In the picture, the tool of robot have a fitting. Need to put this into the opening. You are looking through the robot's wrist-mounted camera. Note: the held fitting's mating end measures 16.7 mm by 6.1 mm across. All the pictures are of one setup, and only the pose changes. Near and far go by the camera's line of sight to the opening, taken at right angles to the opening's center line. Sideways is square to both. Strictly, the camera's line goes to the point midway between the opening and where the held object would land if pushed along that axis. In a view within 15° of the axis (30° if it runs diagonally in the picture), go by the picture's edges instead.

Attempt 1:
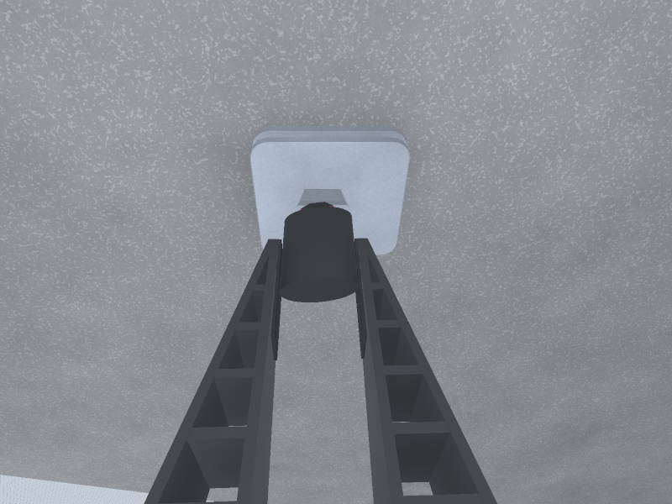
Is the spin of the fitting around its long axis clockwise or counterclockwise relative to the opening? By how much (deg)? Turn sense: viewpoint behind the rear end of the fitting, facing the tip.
7 deg counterclockwise
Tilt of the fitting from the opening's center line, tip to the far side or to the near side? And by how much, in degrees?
0 deg
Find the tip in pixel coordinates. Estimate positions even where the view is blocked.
[317, 205]

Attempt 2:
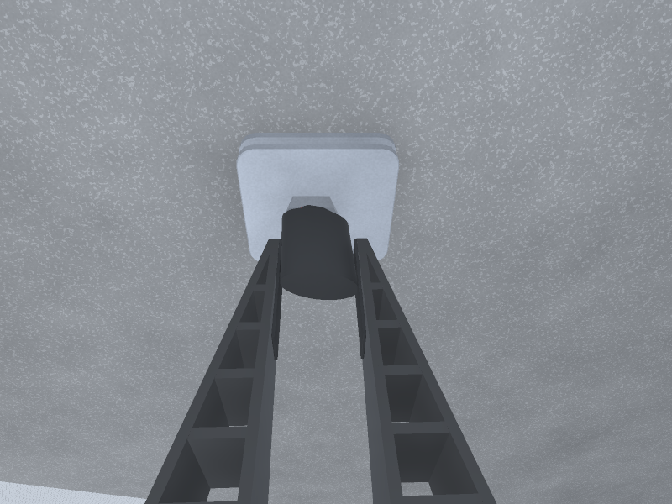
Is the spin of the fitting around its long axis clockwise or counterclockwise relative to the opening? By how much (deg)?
13 deg clockwise
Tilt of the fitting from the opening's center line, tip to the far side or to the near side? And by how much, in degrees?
4 deg to the far side
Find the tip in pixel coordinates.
[314, 209]

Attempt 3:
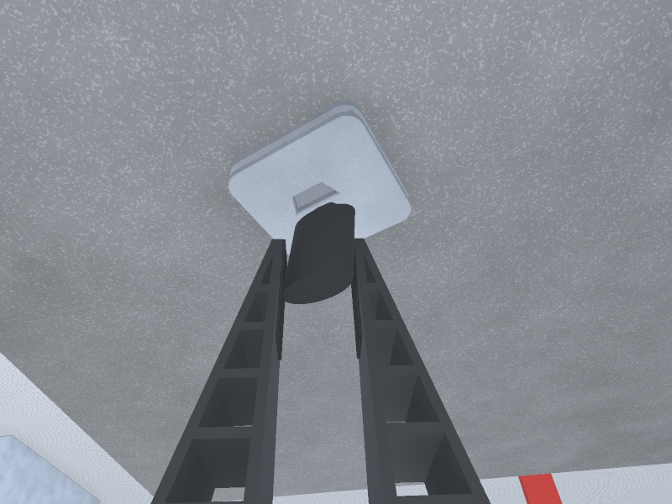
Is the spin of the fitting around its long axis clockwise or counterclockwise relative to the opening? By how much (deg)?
1 deg clockwise
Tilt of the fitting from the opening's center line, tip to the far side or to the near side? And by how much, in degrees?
3 deg to the far side
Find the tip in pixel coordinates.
[325, 207]

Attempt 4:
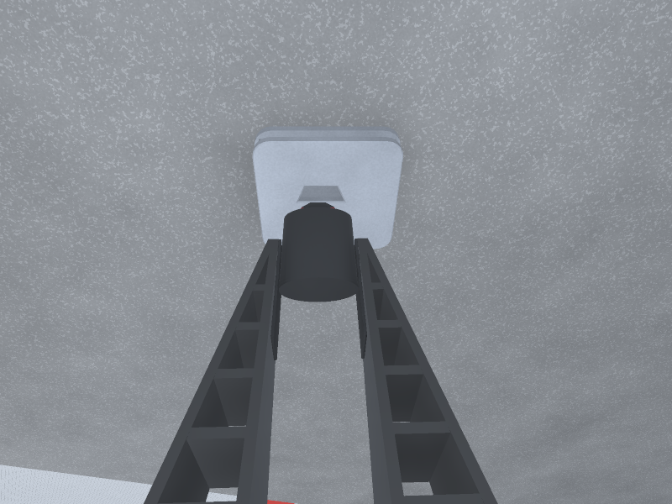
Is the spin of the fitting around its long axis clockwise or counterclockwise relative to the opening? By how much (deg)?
0 deg
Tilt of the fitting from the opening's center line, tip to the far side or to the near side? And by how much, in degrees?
0 deg
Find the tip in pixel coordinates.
[317, 205]

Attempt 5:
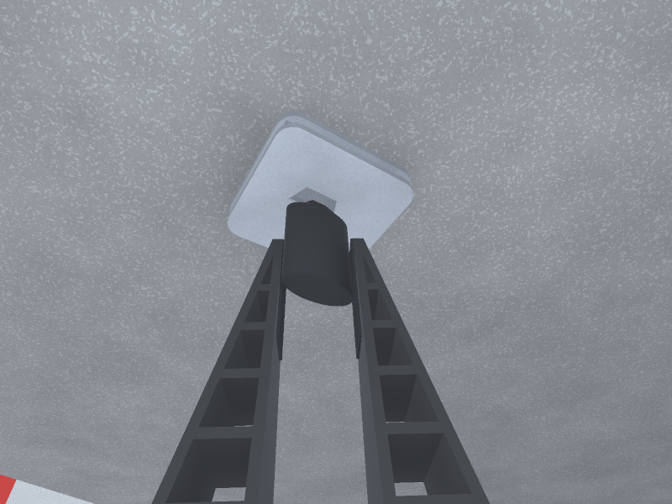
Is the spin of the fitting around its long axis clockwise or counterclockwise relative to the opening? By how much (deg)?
0 deg
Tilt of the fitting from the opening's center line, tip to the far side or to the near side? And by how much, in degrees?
0 deg
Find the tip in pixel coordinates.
[317, 205]

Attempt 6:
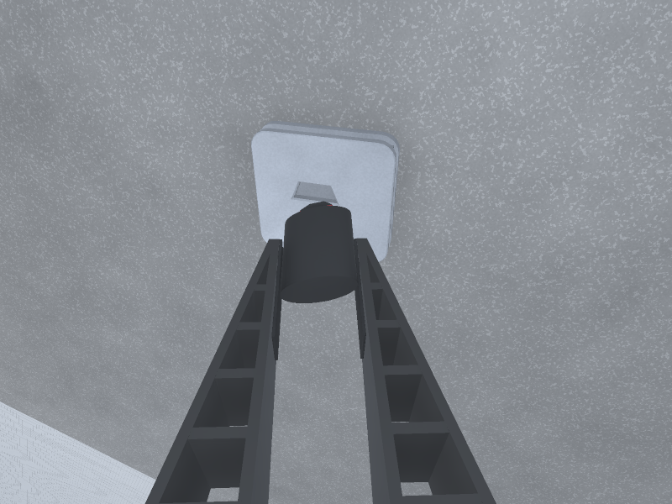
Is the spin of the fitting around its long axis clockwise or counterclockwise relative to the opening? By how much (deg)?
12 deg counterclockwise
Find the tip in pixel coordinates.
[317, 205]

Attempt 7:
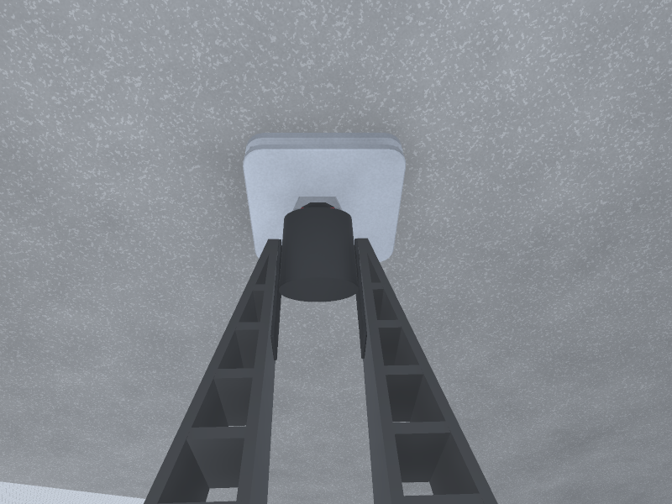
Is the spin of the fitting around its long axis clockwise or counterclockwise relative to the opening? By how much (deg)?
0 deg
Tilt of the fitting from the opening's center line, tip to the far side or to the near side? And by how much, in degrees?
0 deg
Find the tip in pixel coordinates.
[317, 205]

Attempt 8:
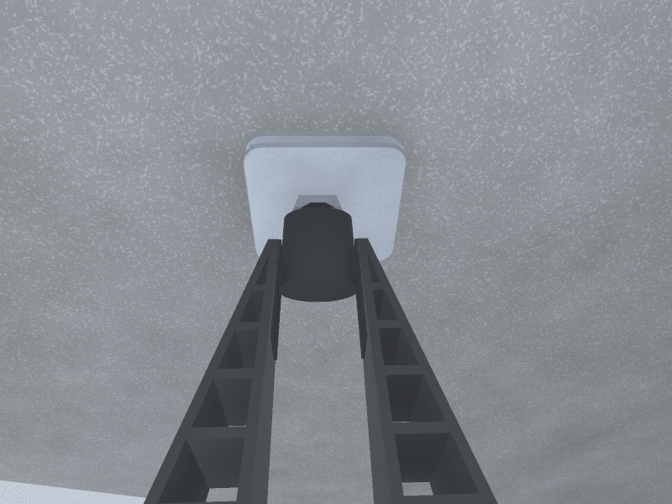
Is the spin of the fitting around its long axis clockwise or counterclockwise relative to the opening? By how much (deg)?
0 deg
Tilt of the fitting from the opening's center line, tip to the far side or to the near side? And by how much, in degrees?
0 deg
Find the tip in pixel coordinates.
[317, 205]
